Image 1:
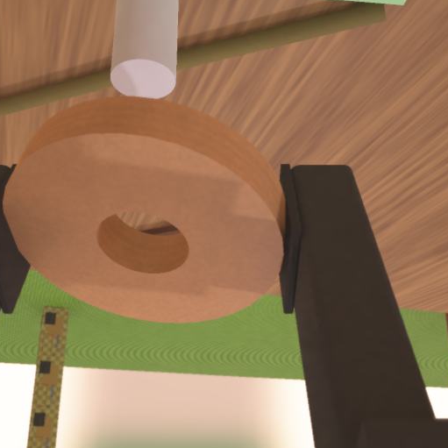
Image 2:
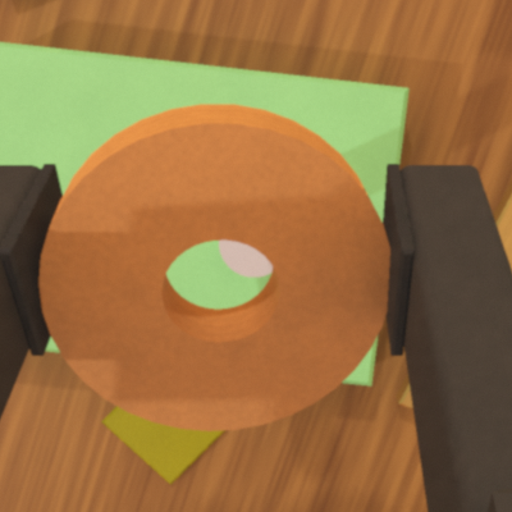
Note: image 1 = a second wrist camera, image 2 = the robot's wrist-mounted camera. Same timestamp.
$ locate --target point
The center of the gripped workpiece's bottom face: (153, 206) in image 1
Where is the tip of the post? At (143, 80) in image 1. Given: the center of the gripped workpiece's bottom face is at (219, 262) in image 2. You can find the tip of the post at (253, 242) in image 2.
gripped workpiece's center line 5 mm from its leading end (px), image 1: (146, 230)
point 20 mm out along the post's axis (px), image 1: (136, 190)
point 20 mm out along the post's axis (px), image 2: (242, 262)
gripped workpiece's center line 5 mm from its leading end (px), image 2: (220, 281)
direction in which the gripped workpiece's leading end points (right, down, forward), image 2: [-0.13, -0.45, 0.88]
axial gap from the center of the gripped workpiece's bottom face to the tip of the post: 22.4 mm
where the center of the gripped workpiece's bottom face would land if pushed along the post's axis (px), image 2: (236, 240)
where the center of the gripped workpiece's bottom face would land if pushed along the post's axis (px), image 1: (159, 82)

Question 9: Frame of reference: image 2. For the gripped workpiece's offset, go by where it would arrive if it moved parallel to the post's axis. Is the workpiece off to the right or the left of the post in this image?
The left

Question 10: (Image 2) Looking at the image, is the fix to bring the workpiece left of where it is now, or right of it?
The fix is to bring it right.

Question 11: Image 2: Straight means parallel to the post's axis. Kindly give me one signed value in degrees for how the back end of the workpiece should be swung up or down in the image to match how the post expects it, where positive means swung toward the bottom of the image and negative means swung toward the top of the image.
-19°

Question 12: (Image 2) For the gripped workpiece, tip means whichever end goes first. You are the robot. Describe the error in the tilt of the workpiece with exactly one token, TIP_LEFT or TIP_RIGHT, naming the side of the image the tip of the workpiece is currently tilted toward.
TIP_LEFT

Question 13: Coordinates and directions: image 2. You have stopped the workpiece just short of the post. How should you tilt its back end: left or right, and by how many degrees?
Left, 7°
